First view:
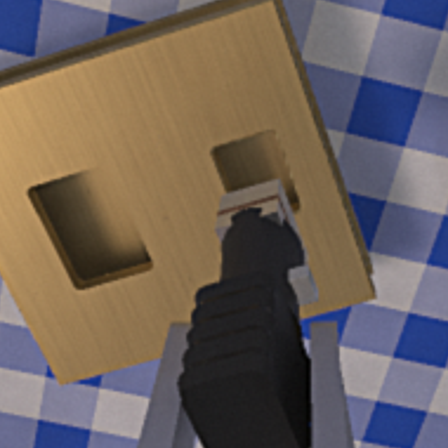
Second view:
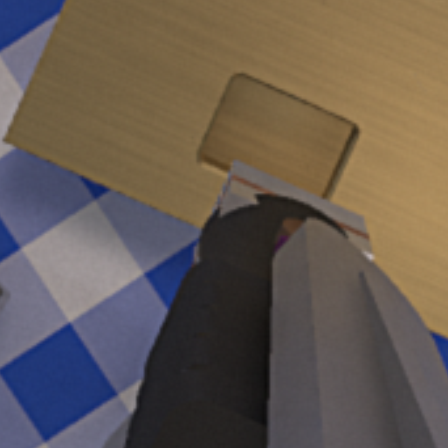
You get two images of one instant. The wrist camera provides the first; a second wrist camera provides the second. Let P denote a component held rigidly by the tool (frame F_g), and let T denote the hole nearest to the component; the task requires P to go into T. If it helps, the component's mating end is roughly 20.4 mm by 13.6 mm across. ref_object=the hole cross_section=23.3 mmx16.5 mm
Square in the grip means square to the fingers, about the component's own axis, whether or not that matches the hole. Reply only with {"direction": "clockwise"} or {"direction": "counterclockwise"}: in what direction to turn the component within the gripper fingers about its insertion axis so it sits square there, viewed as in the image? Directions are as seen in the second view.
{"direction": "clockwise"}
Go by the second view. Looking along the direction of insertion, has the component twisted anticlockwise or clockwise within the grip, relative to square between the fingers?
anticlockwise
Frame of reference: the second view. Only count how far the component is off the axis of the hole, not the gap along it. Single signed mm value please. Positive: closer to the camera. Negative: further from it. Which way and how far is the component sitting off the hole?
-4
